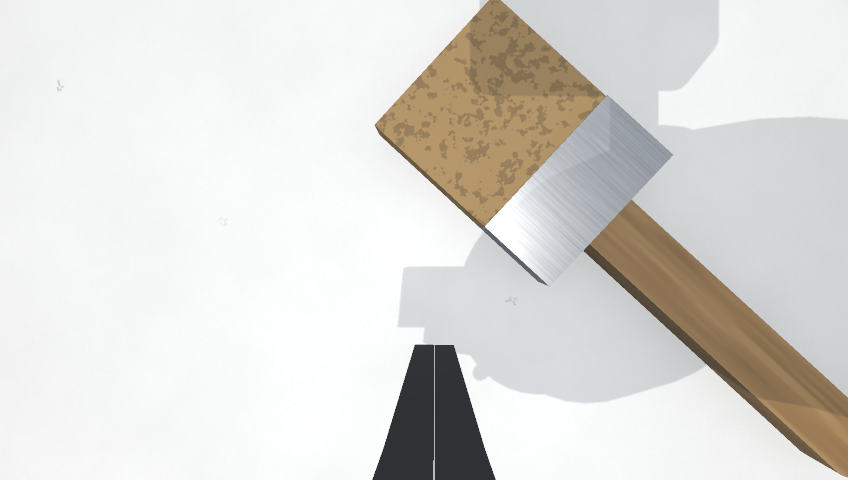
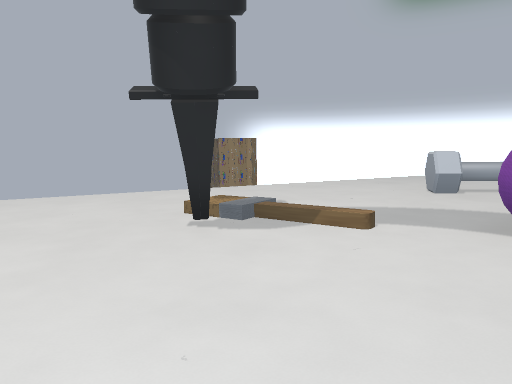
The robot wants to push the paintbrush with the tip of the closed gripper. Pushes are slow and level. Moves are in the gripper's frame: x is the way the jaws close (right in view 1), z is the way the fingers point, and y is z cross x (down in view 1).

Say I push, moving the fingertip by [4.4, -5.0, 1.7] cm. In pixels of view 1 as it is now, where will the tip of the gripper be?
[577, 179]

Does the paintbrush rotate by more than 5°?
Yes

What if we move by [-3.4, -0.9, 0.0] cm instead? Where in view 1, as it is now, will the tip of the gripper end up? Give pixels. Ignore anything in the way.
[323, 322]

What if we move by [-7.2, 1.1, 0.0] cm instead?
[214, 376]
